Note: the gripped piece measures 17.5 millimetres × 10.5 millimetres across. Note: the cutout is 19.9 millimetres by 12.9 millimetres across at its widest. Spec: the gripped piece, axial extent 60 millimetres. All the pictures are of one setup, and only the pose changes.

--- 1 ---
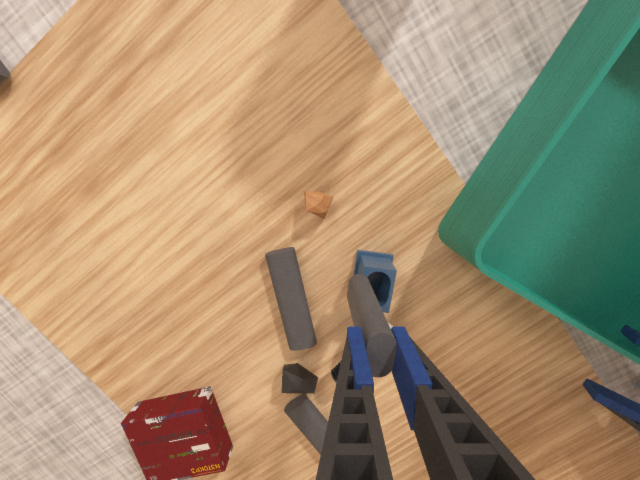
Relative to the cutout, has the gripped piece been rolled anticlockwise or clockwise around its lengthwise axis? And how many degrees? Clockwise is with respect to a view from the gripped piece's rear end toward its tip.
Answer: Anticlockwise, 1 deg
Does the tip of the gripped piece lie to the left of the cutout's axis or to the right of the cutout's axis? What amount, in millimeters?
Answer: Left, 9.4 mm
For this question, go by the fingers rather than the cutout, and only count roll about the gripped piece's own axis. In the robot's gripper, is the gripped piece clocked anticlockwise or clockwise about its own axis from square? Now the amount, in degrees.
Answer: Clockwise, 6 deg
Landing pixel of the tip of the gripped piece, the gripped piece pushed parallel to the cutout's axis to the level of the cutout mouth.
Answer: (357, 288)
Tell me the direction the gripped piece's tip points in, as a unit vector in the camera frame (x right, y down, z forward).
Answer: [-0.02, -0.24, 0.97]

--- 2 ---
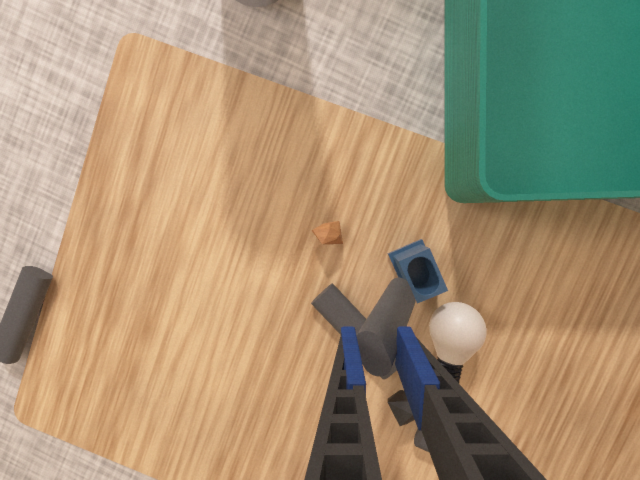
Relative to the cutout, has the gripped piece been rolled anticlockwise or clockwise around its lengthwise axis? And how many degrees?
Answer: 0 deg
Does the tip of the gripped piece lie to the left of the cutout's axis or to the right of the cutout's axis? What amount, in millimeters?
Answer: Left, 10.9 mm
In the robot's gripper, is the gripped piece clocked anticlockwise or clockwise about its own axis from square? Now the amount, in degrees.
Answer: Anticlockwise, 26 deg
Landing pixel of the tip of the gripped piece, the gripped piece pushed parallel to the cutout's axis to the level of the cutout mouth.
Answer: (401, 292)
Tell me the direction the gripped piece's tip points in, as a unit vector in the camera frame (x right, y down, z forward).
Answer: [0.38, -0.21, 0.90]

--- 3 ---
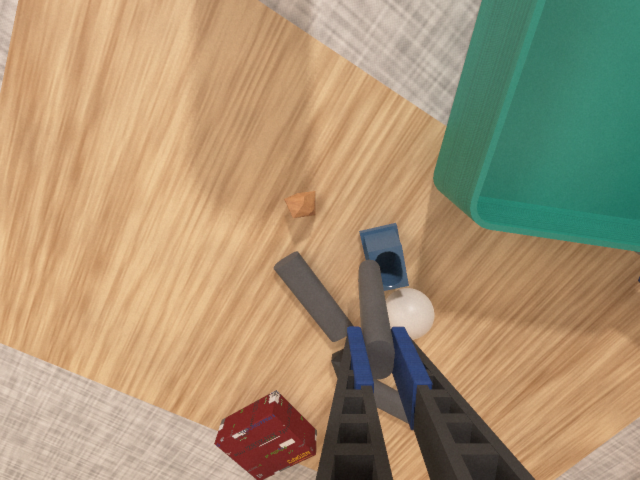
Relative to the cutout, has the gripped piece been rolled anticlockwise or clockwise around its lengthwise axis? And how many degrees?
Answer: Clockwise, 14 deg
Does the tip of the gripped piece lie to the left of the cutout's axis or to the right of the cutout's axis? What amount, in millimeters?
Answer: Left, 10.5 mm
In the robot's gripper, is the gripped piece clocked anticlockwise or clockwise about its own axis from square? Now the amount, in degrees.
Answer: 0 deg
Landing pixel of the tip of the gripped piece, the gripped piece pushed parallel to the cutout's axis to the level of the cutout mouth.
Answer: (368, 273)
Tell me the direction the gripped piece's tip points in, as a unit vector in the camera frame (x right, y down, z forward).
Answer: [0.07, -0.40, 0.91]

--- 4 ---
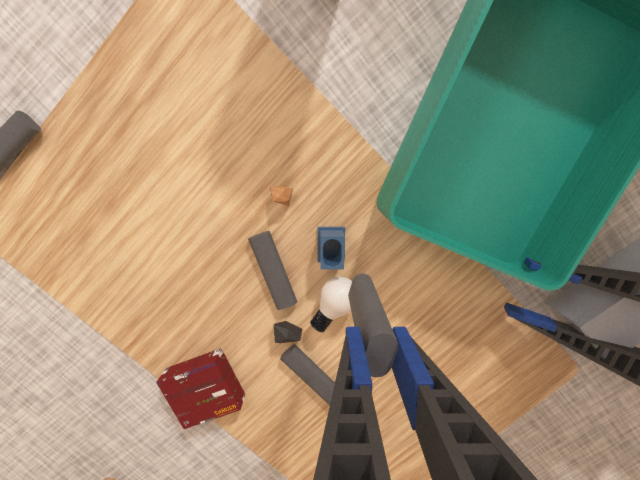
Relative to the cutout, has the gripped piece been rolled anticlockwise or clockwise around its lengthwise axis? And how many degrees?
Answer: Clockwise, 15 deg
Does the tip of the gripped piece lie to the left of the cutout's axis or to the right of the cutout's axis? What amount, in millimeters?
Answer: Right, 11.8 mm
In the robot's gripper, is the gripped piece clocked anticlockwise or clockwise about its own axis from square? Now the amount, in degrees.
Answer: Clockwise, 15 deg
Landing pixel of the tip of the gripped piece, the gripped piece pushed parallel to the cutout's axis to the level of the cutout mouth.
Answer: (349, 253)
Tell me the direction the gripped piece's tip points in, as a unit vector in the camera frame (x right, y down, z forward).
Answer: [0.00, -0.24, 0.97]

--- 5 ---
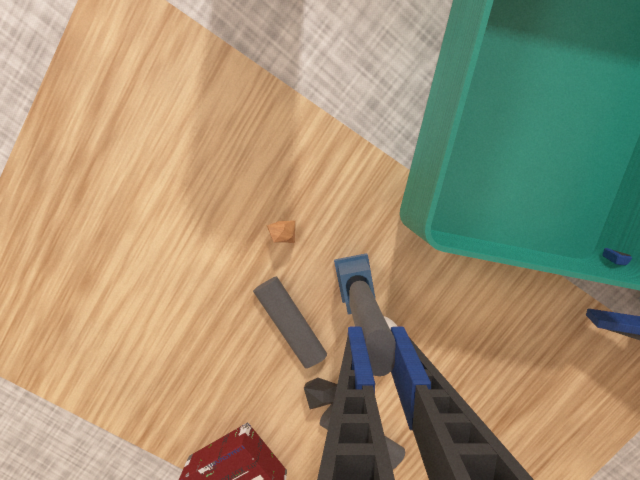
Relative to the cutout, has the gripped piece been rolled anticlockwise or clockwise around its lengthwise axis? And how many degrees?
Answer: Clockwise, 11 deg
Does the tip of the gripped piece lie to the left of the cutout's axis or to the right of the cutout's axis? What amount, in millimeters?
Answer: Left, 0.3 mm
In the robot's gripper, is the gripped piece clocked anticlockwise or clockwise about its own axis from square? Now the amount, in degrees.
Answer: 0 deg
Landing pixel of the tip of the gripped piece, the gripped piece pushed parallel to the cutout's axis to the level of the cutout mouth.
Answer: (357, 289)
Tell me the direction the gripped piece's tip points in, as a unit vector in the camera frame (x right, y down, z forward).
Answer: [0.00, -0.16, 0.99]

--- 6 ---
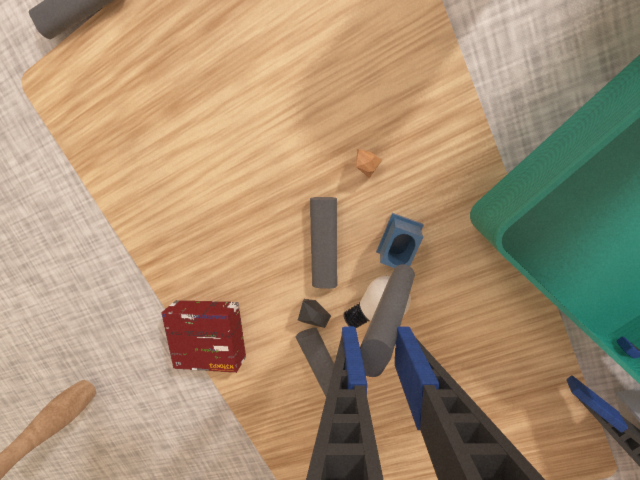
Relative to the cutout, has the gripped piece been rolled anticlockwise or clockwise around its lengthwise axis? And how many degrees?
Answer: Clockwise, 3 deg
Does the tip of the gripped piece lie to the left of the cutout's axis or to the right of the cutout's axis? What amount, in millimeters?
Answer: Left, 2.7 mm
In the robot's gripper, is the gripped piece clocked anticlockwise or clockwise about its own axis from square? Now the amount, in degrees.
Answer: Clockwise, 20 deg
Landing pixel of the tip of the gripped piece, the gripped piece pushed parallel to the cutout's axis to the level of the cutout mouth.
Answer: (397, 257)
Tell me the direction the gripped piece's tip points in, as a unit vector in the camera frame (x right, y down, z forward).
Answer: [0.37, -0.36, 0.86]
